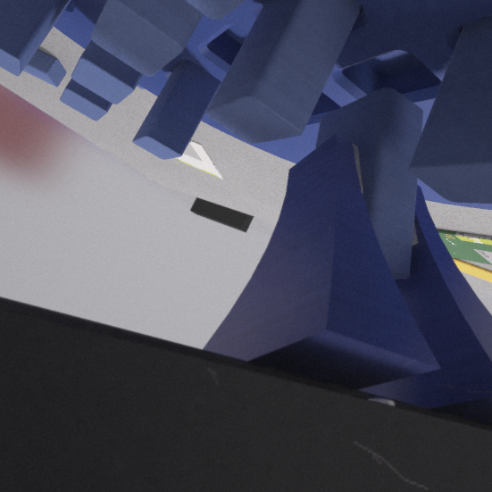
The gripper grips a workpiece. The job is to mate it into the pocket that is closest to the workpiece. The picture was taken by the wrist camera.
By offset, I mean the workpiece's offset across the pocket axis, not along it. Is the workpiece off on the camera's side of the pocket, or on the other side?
the other side
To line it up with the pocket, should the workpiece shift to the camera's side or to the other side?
the camera's side
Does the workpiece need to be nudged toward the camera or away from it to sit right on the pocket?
Toward it
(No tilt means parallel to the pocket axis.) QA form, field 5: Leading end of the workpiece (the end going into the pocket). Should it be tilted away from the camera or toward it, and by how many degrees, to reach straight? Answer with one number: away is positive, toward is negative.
-6°
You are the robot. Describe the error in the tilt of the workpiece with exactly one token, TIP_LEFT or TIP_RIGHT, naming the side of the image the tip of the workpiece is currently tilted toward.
TIP_LEFT
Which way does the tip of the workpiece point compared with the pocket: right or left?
Left
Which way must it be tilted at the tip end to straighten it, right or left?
right
